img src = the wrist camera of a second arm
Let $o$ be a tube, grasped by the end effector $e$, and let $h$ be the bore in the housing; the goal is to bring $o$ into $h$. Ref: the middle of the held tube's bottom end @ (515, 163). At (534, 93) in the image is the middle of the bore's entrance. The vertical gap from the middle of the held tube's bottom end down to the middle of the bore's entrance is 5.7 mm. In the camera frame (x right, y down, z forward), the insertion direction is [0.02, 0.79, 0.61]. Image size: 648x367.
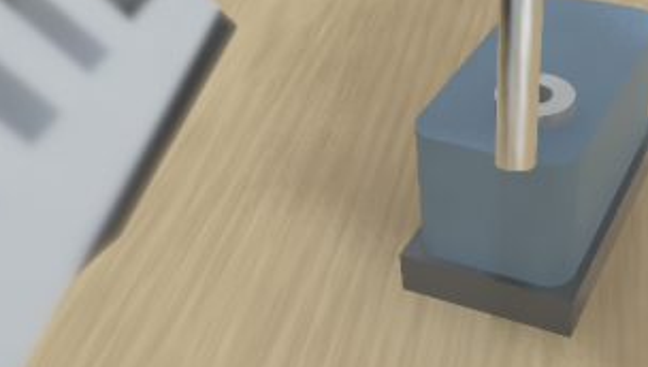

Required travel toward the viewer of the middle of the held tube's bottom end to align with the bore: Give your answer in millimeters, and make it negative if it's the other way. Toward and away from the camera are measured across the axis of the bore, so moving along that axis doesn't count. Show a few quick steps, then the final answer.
Bottom at (515, 163), bore at (534, 93)
Gap along the axis ≈ 5.7 mm
Pushed straight in, it lands at (515, 189)
Its miss has a component of 95.7 px toward the viewer
Scale that way ≈ 3.07 px/mm
Offset = 95.7 / 3.07 = 31.2 mm
=> -31.2
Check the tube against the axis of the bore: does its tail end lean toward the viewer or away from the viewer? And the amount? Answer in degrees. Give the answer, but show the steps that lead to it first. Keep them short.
If it were straight, the tube would be seen about 54° from end-on
It's seen about 68° from end-on
Its tail end leans 68 - 54 = 14° away from the viewer, so its bottom points toward the viewer
=> away, 14 degrees
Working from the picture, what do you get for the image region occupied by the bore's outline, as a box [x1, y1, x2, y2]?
[516, 84, 553, 103]
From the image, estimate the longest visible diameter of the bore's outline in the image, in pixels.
37 px
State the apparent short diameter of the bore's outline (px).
20 px
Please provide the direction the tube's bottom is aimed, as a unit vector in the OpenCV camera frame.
[-0.02, 0.92, 0.40]
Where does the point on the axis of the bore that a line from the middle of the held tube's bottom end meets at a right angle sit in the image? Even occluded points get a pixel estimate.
(535, 69)
